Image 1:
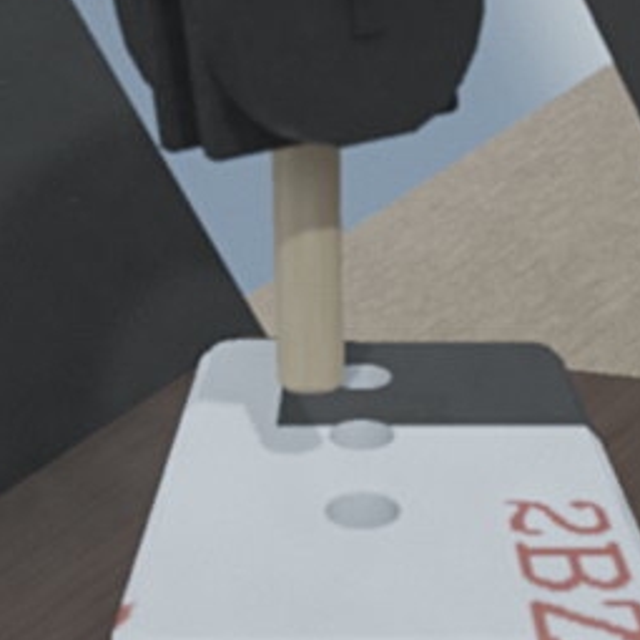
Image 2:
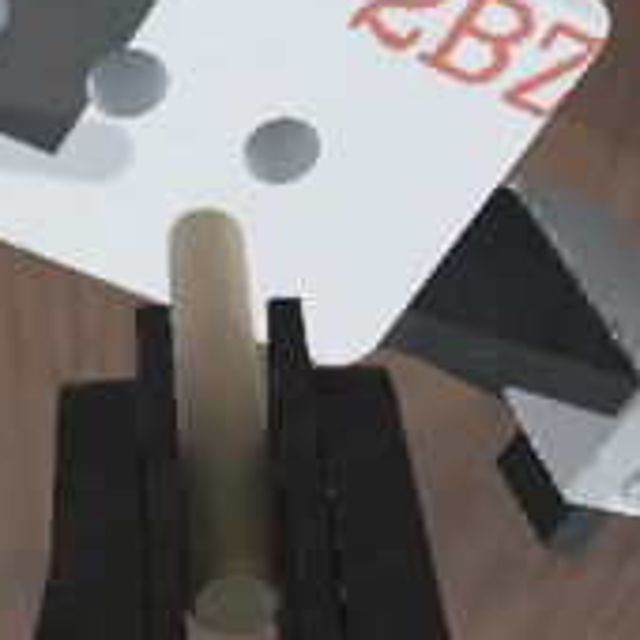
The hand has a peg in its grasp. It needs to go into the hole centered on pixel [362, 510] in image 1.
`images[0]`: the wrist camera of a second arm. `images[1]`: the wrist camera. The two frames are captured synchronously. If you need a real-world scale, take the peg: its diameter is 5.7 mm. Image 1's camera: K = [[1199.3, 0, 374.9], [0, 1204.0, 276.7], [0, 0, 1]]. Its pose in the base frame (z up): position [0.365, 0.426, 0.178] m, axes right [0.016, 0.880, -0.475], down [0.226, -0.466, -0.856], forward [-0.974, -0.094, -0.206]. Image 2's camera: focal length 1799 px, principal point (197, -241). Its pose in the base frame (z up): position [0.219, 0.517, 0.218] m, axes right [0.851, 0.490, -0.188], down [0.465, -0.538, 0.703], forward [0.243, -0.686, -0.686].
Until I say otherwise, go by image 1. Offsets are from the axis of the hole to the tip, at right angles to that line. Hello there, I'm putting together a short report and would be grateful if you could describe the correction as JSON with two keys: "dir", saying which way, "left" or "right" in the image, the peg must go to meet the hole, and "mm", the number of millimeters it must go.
{"dir": "right", "mm": 4}
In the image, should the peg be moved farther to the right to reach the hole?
Yes
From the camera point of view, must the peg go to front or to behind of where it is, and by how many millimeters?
To front, 6 mm
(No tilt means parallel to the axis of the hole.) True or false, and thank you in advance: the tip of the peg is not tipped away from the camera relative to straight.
True
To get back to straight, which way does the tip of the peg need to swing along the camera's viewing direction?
Away from the camera
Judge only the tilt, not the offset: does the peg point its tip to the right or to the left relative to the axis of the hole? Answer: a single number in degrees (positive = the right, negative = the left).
1
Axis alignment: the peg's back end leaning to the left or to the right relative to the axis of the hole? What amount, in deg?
1 degree left
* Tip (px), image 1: (310, 384)
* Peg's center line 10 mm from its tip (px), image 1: (308, 268)
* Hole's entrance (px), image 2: (281, 151)
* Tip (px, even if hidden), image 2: (205, 236)
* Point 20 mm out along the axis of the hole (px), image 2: (335, 324)
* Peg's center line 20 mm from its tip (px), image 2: (221, 427)
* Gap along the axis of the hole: 9 mm
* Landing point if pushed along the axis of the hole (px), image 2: (188, 165)
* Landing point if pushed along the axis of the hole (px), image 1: (311, 476)
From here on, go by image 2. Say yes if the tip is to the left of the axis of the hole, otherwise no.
Yes
